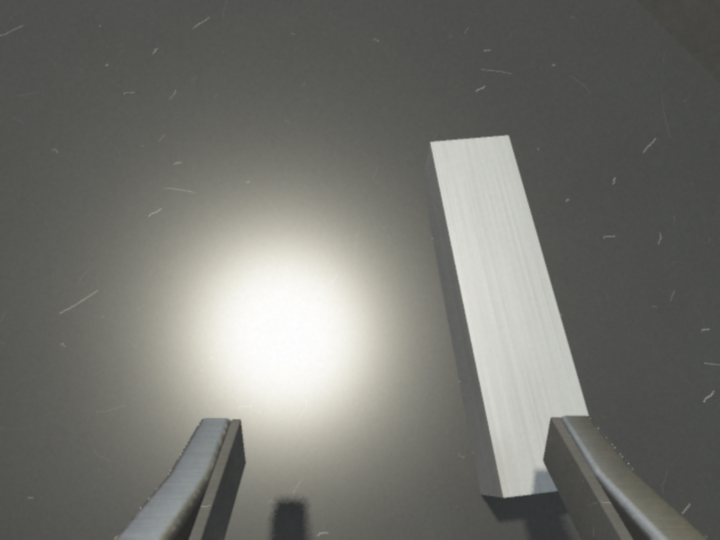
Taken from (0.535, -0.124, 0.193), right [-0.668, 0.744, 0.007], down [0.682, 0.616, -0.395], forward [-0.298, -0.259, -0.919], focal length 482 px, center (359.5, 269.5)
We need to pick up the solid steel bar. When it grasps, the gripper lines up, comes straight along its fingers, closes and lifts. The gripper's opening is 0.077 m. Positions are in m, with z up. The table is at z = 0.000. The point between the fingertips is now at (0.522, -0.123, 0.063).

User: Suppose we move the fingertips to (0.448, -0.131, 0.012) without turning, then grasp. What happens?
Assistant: It's held firmly, and lifts cleanly.

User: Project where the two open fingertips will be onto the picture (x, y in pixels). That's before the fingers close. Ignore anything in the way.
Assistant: (392, 291) and (583, 290)

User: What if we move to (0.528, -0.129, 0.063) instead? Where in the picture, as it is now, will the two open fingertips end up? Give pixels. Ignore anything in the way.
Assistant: (209, 444) and (512, 442)

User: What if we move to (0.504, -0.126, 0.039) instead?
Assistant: (295, 394) and (541, 392)
